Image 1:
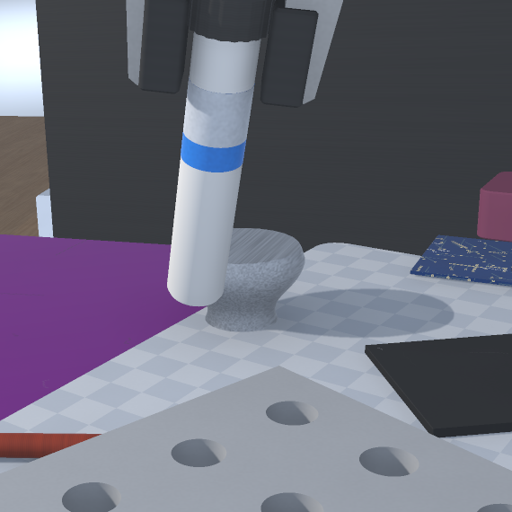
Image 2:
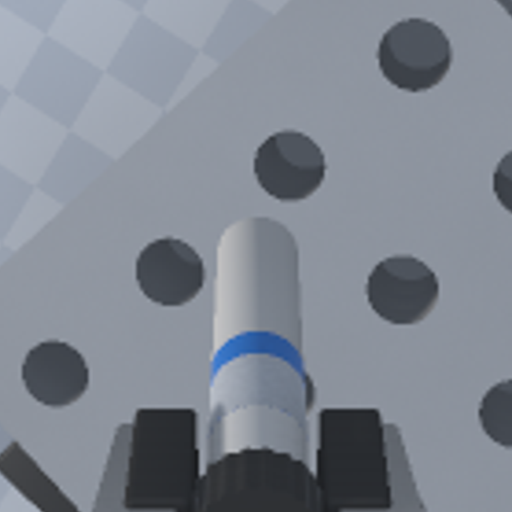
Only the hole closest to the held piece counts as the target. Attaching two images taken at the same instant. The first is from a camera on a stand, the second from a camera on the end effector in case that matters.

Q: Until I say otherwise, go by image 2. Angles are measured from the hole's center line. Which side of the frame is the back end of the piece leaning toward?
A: Right

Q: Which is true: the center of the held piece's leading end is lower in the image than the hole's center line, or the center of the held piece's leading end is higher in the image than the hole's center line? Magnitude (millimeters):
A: Lower, 3.8 mm

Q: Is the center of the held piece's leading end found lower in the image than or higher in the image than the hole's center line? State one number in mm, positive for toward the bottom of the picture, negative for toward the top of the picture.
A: +3.8

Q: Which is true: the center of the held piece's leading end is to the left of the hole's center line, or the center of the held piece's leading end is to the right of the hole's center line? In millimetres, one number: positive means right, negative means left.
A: +0.3

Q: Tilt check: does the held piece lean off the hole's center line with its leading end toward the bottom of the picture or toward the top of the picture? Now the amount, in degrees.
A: Up, 15°

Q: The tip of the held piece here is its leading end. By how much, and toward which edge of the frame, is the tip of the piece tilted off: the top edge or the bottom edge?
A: 15° toward the top edge
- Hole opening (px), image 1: [198, 452]
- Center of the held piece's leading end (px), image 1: [194, 291]
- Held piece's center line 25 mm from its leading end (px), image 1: [209, 179]
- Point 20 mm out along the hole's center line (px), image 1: [196, 366]
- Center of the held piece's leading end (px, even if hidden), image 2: [257, 248]
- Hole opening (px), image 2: [289, 166]
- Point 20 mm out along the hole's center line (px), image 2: [273, 193]
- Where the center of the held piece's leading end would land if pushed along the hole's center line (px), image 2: [291, 189]
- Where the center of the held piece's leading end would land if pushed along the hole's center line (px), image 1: [199, 462]

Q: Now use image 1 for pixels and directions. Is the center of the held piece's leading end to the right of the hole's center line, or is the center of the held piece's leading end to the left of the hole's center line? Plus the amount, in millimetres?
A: 0.0 mm
